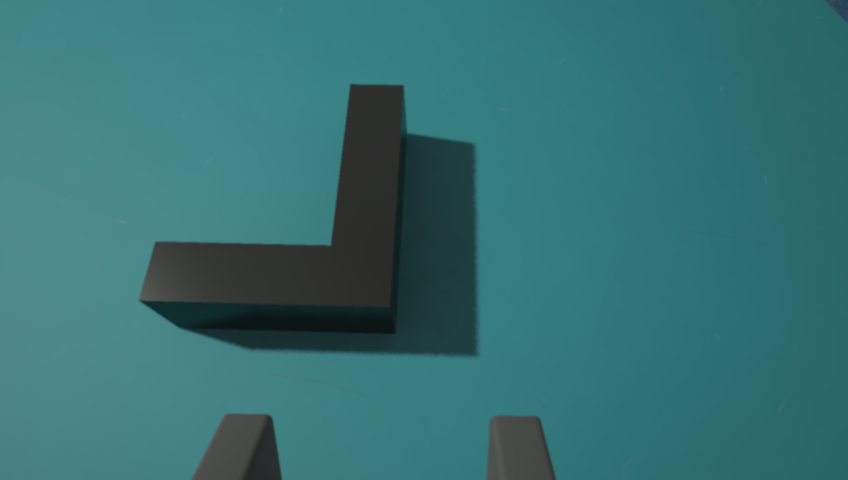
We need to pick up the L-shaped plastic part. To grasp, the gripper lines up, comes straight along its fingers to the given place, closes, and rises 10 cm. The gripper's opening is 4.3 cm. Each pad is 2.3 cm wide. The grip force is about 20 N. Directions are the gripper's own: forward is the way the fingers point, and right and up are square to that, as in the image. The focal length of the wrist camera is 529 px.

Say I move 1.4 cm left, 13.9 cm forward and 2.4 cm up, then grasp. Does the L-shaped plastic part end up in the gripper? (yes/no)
yes

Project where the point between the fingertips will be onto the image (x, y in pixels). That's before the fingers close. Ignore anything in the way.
(375, 160)

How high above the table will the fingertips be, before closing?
1.6 cm

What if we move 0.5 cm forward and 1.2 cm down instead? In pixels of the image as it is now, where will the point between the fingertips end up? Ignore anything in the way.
(386, 478)

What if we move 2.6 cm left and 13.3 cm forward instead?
(348, 218)

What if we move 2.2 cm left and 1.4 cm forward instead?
(292, 407)
